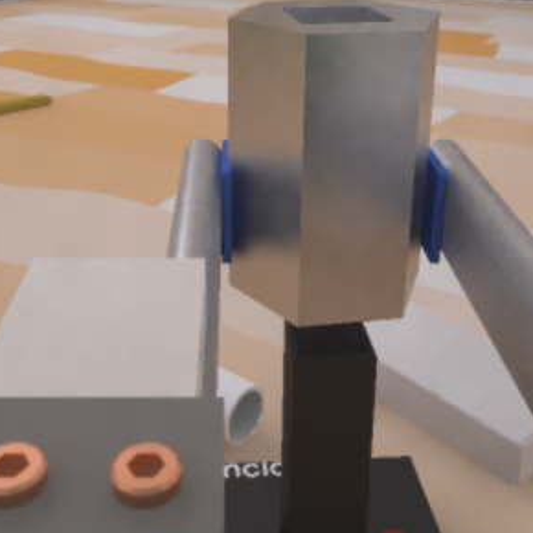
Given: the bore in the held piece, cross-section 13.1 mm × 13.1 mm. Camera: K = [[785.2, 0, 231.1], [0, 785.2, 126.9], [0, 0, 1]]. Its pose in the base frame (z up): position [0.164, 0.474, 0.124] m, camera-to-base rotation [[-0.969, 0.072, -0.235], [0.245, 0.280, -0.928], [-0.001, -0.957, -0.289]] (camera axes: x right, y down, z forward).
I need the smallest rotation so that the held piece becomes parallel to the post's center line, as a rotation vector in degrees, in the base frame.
[1, 0, 0]
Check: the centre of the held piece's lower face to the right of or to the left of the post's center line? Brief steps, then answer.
Lower end at [325, 278], post at [329, 333]
Gap along the axis ≈ 7.5 mm
Pushed straight on, it lands at [323, 320]
Its miss has a component of 5.7 px to the left
Scale that way ≈ 6.41 px/mm
Offset = 5.7 / 6.41 = 0.9 mm
So: left
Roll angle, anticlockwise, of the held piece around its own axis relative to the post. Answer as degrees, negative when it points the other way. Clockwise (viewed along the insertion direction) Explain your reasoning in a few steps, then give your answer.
Across its lower end, its midline runs from [234, 285] to [413, 271]
Matched to the post, that would run from [233, 280] to [416, 275]
So it's rolled about 6° anticlockwise
So: 6
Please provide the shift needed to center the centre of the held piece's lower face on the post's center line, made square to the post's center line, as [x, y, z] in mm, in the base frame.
[0.6, 3.9, 0.0]
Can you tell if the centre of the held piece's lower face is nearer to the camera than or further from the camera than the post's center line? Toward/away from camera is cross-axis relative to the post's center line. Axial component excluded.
further
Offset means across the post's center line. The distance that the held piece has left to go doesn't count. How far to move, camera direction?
3.8 mm toward the camera.
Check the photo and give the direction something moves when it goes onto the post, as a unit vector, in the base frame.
[0.00, 0.00, -1.00]
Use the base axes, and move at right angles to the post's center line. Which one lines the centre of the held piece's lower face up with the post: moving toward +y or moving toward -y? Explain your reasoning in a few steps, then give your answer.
Move to the right ≈ 0.9 mm, along [-0.93, 0.37, 0.00]
Move further from the camera ≈ -3.8 mm, along [-0.37, -0.93, 0.00]
y: 0.9 × 0.37 + -3.8 × -0.93 = 3.9 mm
So: +y
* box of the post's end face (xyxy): [288, 314, 372, 355]
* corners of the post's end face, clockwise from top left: [288, 316], [357, 314], [372, 352], [298, 355]
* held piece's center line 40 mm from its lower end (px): [335, 25]
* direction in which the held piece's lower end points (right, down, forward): [0.00, 0.95, 0.31]
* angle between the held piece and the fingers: 90 degrees
